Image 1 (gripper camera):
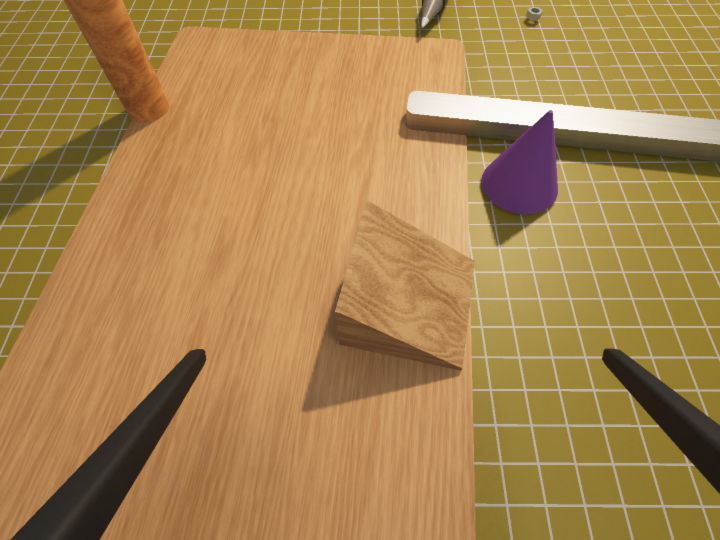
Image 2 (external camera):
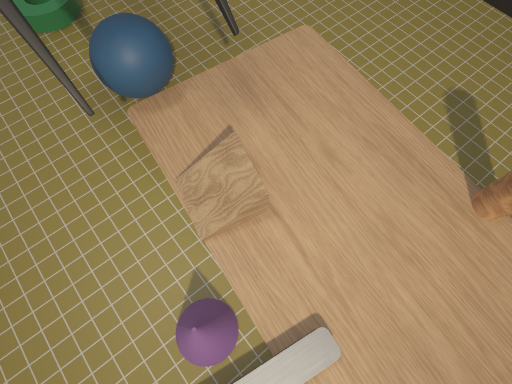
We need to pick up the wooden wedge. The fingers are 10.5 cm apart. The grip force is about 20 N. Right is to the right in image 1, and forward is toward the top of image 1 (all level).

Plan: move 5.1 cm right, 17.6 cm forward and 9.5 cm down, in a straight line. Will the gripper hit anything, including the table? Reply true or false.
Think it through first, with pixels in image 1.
Path of the gripper's tip: [403, 355] to [458, 144]
Height above the table: 8.2 cm to -1.3 cm
After 14.1 cm, a finger hits the cone at [551, 175].
Answer: true

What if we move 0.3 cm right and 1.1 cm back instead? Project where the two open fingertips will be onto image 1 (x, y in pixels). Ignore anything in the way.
[210, 397] and [628, 397]

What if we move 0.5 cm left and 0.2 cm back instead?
[183, 364] and [584, 363]

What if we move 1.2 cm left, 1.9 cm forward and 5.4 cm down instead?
[224, 357] and [494, 356]

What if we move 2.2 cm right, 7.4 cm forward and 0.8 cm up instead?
[303, 135] and [621, 133]

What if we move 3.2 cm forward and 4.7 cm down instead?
[256, 319] and [526, 318]

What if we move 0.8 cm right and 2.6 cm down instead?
[255, 384] and [590, 383]

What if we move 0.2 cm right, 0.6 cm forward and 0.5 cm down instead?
[220, 341] and [596, 340]

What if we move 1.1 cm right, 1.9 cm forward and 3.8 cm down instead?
[278, 343] and [572, 342]
